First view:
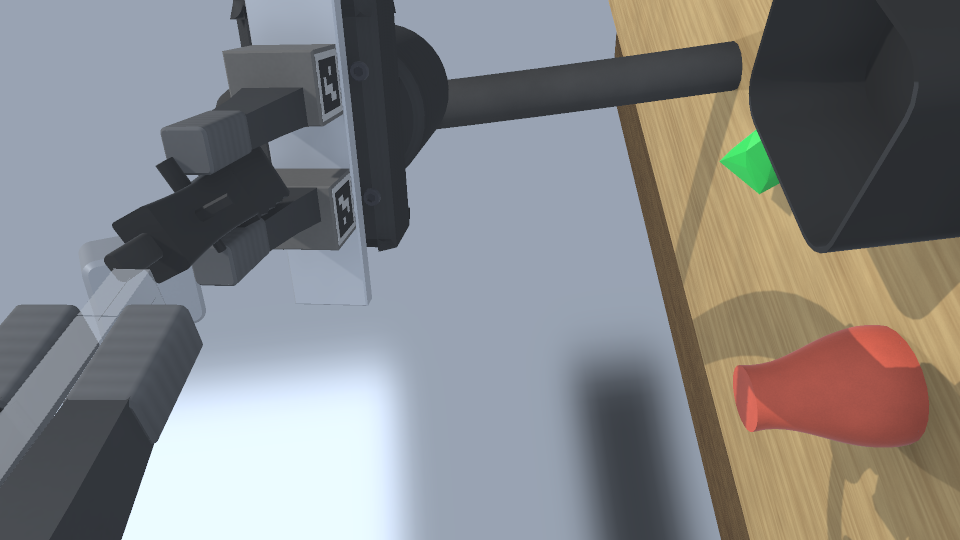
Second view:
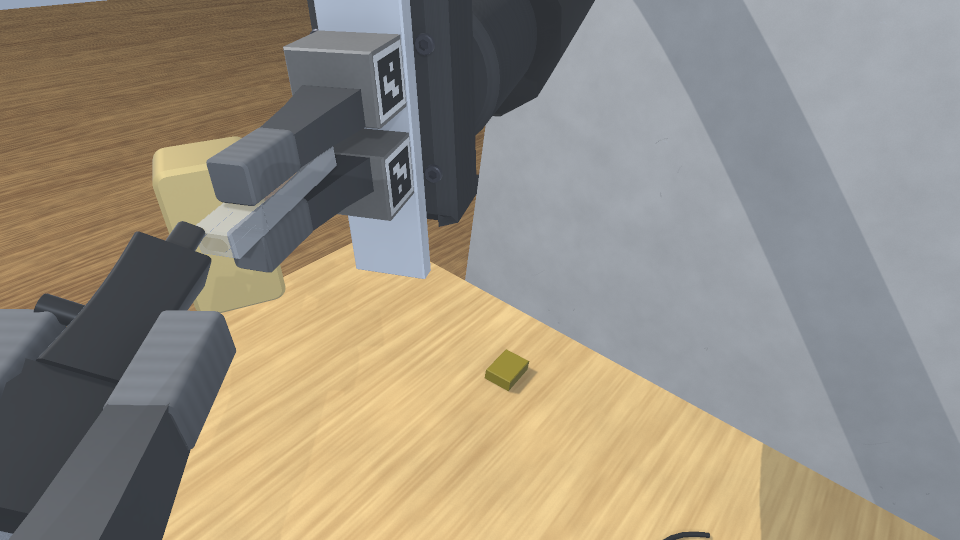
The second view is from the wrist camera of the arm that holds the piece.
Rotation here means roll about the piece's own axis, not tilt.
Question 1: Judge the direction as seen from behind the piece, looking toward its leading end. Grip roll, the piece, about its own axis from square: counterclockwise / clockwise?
Clockwise

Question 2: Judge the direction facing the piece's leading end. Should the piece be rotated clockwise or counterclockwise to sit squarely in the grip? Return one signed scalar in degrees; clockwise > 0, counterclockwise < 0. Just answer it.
26
